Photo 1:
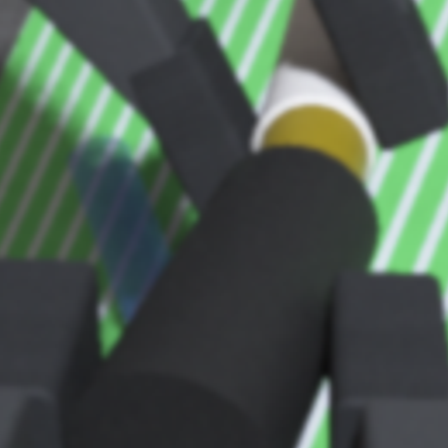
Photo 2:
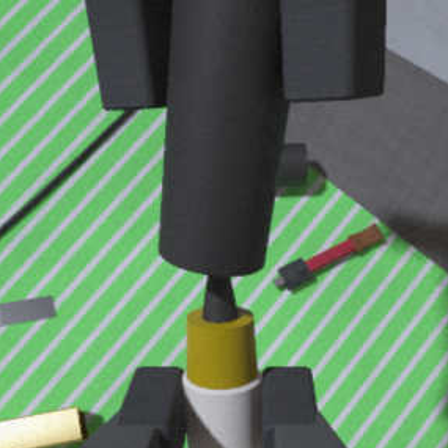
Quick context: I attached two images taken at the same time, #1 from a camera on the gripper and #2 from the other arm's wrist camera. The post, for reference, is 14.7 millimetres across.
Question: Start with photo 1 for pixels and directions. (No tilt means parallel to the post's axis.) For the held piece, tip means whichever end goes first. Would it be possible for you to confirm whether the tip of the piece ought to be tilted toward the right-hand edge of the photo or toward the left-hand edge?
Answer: It ought to be tilted toward the left-hand edge.

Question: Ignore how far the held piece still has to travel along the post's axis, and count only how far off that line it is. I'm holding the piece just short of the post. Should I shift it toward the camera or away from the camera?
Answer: I should shift it away from the camera.

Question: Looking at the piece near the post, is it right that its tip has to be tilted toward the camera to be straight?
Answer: No
